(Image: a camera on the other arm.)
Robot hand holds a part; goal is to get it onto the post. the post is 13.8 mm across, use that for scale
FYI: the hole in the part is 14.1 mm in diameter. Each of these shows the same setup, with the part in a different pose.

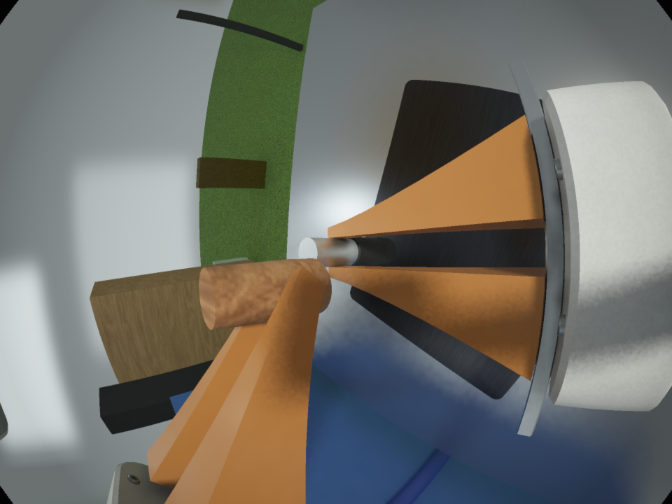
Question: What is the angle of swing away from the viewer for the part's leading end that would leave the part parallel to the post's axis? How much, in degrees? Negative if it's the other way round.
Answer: 0
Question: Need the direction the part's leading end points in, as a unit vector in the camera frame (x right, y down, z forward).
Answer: [0.72, -0.03, 0.70]
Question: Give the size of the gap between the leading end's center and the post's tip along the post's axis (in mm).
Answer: 3.1 mm

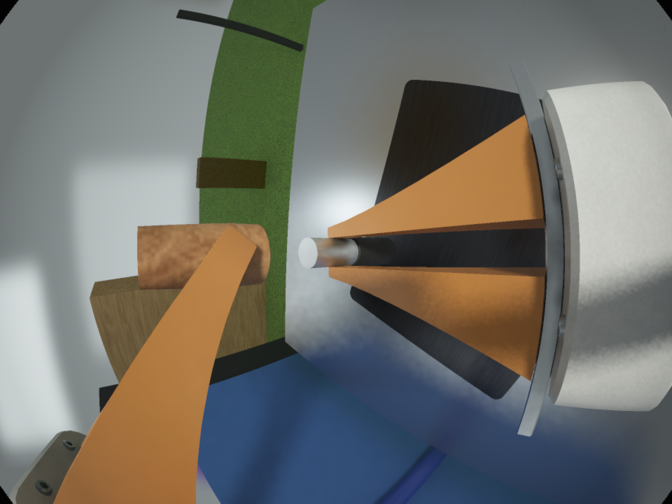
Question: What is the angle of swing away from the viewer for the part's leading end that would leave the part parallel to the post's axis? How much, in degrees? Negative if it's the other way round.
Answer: 0
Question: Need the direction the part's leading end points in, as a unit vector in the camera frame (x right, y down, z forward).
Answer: [0.72, -0.03, 0.70]
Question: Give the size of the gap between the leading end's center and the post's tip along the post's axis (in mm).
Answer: 24.9 mm

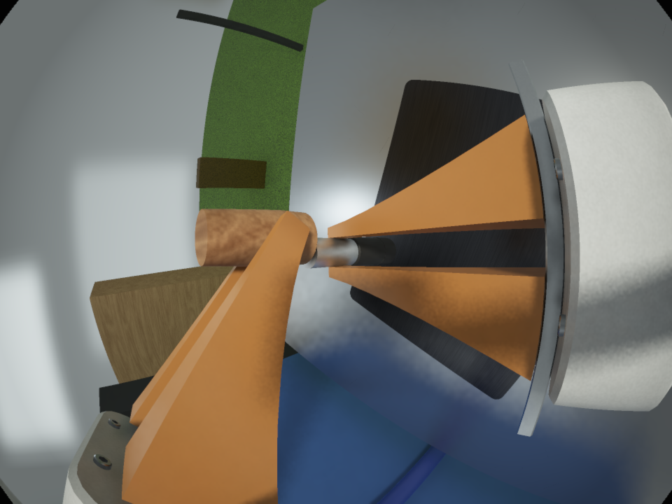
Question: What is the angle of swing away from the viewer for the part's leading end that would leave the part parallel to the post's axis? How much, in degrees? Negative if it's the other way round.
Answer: 0
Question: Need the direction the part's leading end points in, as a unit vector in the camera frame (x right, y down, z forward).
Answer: [0.72, -0.03, 0.70]
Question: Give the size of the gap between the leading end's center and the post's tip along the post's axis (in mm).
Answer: 2.0 mm

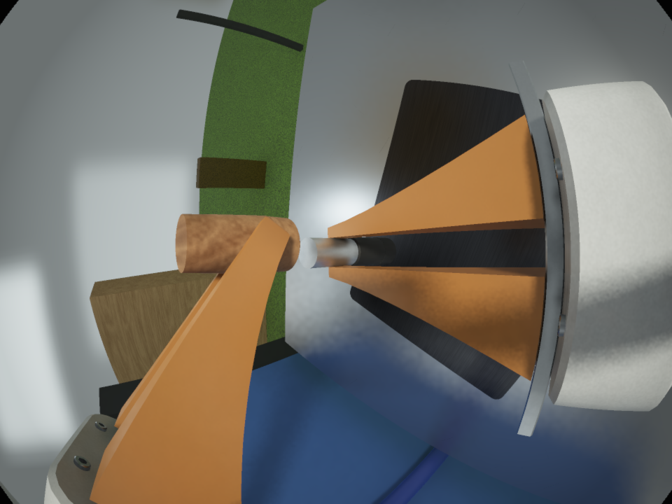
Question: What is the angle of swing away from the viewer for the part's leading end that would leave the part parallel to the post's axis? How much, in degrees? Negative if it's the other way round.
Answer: -3
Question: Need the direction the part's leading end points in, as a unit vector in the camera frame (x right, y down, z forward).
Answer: [0.68, -0.01, 0.74]
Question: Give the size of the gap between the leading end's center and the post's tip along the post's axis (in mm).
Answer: 9.5 mm

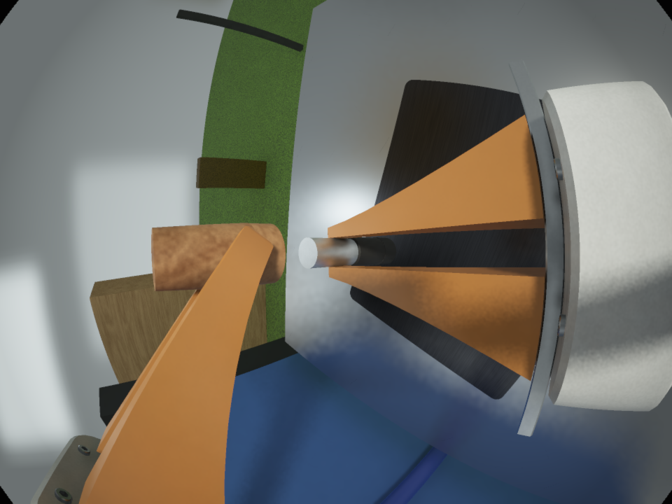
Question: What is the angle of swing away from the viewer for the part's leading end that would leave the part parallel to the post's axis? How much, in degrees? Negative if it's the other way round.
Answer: 0
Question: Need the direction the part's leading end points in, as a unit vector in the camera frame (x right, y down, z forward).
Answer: [0.72, -0.05, 0.69]
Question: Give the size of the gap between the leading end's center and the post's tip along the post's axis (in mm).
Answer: 19.8 mm

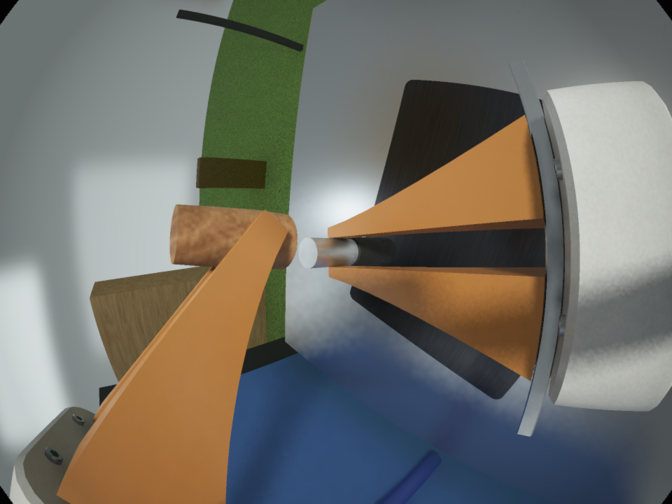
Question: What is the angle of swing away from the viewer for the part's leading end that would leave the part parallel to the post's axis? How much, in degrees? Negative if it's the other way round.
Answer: 0
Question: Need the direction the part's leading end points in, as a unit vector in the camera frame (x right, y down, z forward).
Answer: [0.71, 0.03, 0.70]
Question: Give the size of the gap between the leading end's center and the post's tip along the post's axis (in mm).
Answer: 12.2 mm

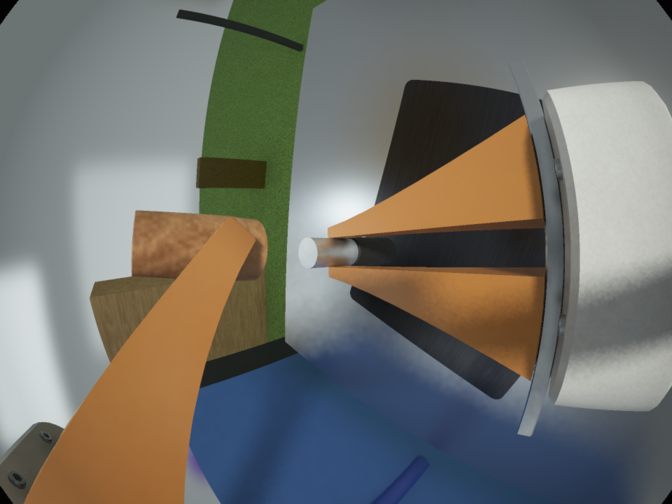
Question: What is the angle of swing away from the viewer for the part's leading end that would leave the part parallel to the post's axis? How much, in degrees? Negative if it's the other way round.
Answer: -3
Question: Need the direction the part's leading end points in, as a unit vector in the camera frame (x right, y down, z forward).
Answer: [0.67, 0.04, 0.74]
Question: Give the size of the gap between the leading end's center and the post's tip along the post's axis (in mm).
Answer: 26.8 mm

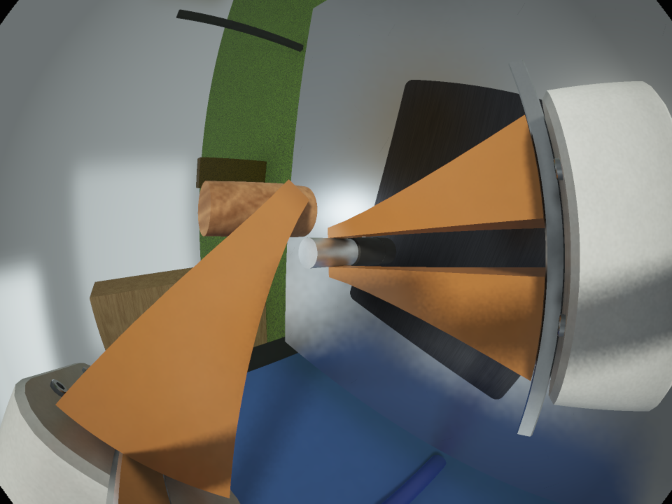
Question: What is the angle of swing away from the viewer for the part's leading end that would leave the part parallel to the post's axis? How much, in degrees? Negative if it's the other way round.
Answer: 0
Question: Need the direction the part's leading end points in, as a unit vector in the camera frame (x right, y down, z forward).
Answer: [0.72, -0.06, 0.69]
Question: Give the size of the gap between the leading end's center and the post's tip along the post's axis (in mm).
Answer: 0.6 mm
